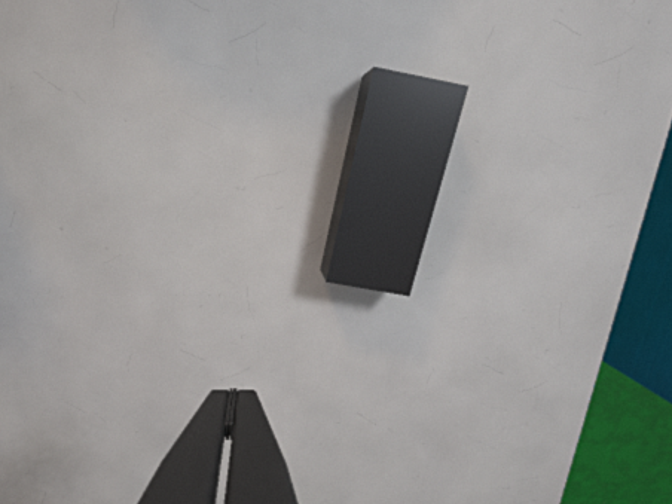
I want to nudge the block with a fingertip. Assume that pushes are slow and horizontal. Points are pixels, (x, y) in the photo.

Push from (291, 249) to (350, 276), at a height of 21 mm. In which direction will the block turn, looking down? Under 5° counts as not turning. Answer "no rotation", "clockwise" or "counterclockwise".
counterclockwise
